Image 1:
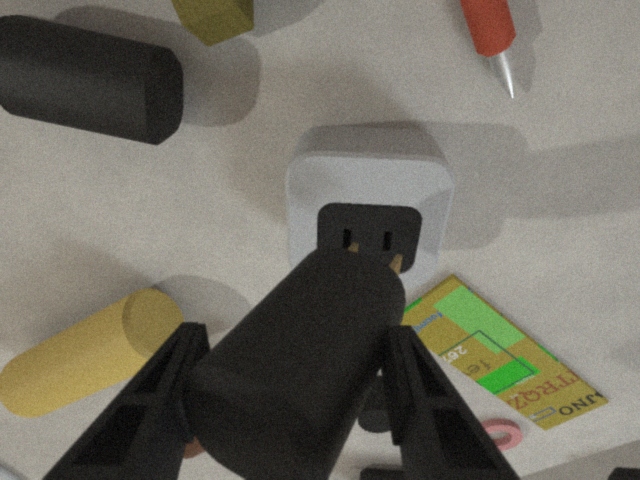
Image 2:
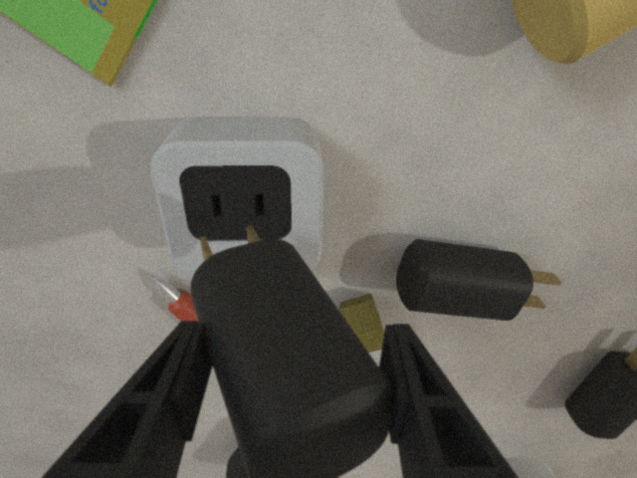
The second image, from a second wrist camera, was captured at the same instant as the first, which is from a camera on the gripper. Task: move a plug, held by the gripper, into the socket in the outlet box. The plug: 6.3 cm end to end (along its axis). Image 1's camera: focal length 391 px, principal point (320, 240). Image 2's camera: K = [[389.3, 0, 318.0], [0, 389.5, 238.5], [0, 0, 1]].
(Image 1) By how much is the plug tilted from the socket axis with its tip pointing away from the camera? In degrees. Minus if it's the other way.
7
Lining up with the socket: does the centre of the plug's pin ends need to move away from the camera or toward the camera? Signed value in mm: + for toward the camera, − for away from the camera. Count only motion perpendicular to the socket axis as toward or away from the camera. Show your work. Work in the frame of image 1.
Image 1: tip at (376, 257), socket at (367, 240)
Image 2: tip at (226, 239), socket at (238, 205)
Let g be the gap along the axis, d the offset away from image 1's camera, and s the offset to the right in image 1
s ≈ 2.3 mm
In image 1 it looks 5.0 mm out along the axis: 0.55 g + 0.84 d - 0.01 s = 5.0
In image 2 it looks 9.8 mm out along the axis: 0.49 g - 0.79 d + 0.37 s = 9.8
Solving: g = 13.6 mm, d = -2.9 mm
Answer: -2.9
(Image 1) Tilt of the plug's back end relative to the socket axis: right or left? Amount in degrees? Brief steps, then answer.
Tip at (376, 257)
50 mm back along its center line: (285, 386)
If it were straight, that would be at (392, 424)
The difference has a component of 104.1 px left
At about 5.61 px/mm, that's 104.1 / 5.61 = 18.6 mm
Its back end leans asin(18.6 / 50) = 22° that way, so its tip points right
Answer: 22 deg left
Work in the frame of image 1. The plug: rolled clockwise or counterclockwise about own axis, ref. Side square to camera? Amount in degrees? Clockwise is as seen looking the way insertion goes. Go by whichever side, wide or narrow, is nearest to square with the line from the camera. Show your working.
Across its tip, its midline runs from (353, 251) to (401, 264)
Square to the camera, that would run from (355, 243) to (397, 272)
So it's rolled about 24° counterclockwise
Answer: 24 deg counterclockwise
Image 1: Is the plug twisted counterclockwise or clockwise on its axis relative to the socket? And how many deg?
0 deg
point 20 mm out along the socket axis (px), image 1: (369, 280)
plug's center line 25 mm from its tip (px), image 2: (257, 300)
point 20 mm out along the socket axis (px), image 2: (229, 243)
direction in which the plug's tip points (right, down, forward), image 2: [-0.44, -0.55, 0.71]
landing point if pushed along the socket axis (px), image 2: (232, 215)
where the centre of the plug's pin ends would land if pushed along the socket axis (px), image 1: (374, 231)
